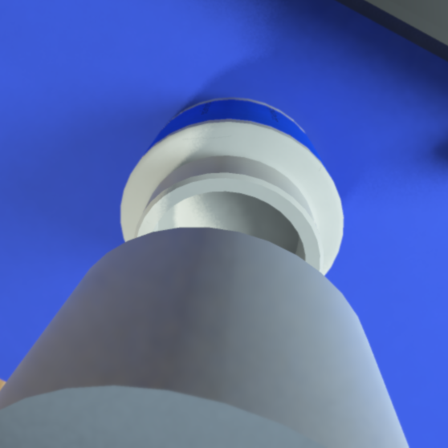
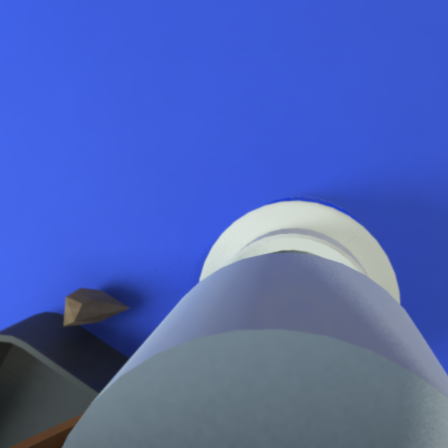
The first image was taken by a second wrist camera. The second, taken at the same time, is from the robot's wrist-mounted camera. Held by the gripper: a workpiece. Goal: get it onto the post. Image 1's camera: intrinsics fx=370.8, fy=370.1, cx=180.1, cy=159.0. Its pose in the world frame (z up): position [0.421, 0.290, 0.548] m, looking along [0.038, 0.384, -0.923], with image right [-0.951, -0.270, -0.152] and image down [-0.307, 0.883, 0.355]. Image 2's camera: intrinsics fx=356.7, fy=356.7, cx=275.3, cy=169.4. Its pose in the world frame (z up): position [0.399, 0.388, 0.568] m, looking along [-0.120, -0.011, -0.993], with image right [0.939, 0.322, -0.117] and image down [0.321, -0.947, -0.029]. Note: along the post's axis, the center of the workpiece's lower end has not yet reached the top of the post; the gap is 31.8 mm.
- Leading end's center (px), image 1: (207, 362)
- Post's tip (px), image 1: (224, 261)
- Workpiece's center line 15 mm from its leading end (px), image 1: (195, 446)
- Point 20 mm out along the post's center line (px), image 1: (220, 319)
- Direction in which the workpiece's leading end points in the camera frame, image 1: [0.19, -0.29, 0.94]
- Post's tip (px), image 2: (292, 322)
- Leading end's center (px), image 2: (289, 393)
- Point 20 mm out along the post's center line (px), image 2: (285, 357)
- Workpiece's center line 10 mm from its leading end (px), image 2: (286, 433)
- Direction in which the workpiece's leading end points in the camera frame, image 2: [0.09, -0.04, 1.00]
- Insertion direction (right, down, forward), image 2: [0.12, 0.03, 0.99]
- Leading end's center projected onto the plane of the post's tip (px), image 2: (298, 326)
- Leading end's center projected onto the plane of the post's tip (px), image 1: (217, 258)
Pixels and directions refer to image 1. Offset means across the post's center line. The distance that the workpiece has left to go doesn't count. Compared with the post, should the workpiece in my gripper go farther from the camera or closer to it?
It should go farther from the camera.
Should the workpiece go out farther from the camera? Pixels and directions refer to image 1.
Yes
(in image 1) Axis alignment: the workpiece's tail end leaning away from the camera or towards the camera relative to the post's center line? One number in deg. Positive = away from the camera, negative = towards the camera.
-4
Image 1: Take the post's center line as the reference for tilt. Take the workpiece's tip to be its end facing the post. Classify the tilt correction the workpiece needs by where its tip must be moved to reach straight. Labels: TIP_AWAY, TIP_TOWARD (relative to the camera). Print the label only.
TIP_TOWARD
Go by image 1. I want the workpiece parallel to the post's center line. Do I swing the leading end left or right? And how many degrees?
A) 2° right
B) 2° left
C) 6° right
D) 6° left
B
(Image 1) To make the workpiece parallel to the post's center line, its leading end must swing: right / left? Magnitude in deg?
Left, 2°
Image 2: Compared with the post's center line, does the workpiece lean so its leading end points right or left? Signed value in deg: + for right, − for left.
-2
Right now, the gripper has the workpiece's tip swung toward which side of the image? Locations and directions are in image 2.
Left
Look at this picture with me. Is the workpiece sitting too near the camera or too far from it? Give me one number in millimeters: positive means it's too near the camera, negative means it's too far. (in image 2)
-1 mm
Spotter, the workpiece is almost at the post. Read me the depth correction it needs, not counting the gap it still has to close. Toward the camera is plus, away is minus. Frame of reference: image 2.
+1 mm
